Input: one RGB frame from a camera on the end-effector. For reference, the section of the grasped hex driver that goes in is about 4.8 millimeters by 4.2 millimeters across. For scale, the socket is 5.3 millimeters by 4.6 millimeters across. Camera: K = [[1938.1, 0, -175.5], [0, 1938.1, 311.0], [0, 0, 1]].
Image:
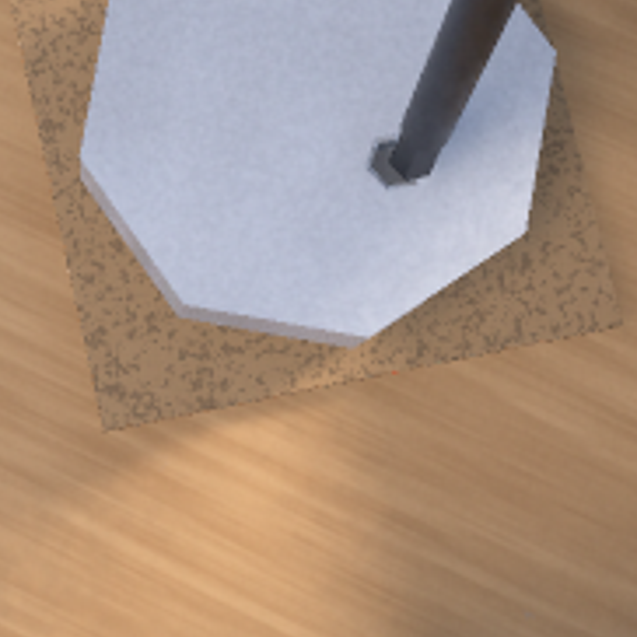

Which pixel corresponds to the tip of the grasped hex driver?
x=412, y=159
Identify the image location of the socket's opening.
x=397, y=160
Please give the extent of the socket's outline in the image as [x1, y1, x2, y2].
[372, 137, 422, 184]
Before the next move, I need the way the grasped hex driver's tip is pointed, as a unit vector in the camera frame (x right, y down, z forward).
[0.15, 0.23, 0.96]
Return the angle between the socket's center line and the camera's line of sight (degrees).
13°
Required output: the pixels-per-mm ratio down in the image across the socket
9.7
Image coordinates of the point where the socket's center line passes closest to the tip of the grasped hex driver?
x=397, y=159
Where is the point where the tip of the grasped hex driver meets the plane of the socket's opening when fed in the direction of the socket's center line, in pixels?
x=411, y=160
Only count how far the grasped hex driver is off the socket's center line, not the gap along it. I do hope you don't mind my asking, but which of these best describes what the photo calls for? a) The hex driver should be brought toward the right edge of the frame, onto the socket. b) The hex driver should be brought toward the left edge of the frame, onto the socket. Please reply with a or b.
b
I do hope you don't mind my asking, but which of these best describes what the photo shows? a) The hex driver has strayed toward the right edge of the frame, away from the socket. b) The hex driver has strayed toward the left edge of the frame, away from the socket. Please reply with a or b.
a
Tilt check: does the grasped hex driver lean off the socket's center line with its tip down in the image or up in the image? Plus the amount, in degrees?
down, 7°
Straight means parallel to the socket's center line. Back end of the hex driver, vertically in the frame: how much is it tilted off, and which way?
7°, up
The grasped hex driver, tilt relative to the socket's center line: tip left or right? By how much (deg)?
right, 1°
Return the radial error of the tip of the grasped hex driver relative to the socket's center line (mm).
1.4 mm
